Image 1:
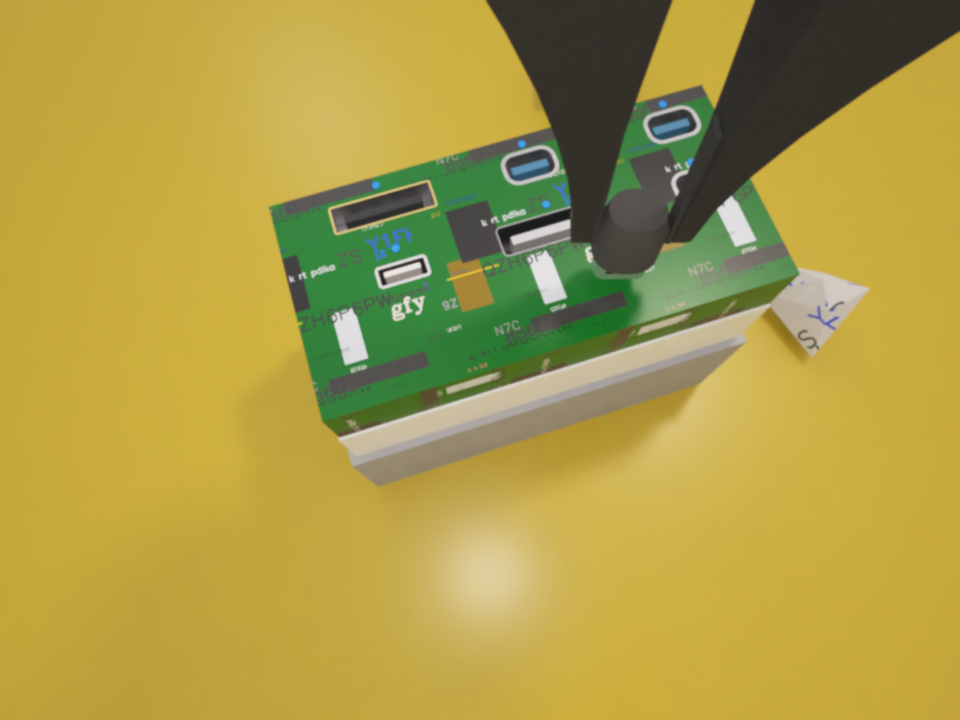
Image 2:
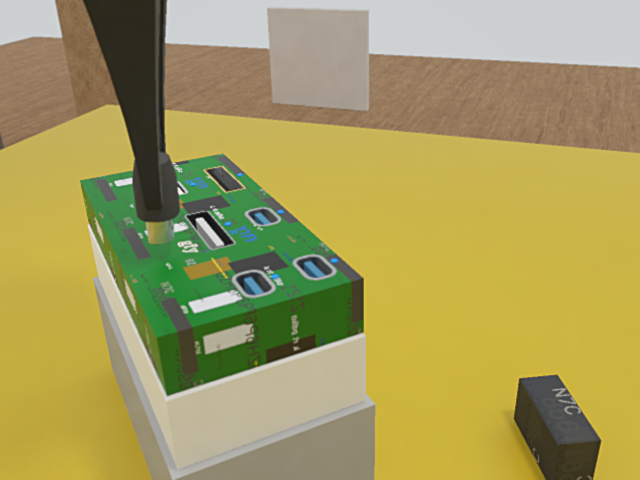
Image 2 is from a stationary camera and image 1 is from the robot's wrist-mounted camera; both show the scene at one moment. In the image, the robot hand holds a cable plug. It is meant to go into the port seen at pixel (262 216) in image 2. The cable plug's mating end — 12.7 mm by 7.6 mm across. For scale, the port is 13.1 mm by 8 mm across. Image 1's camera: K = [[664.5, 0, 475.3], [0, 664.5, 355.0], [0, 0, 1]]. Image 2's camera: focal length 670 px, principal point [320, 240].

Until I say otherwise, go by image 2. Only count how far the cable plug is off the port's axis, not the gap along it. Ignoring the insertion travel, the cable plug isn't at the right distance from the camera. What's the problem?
It's too close to the camera.
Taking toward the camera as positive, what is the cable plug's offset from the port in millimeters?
19 mm
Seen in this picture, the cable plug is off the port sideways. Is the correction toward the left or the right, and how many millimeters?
Toward the right, 33 mm
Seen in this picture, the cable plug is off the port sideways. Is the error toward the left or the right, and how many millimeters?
Toward the left, 33 mm
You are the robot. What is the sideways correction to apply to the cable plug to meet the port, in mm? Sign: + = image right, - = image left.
+33 mm
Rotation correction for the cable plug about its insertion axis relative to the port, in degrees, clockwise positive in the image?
-18
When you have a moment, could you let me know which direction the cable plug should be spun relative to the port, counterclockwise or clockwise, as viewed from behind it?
Counterclockwise
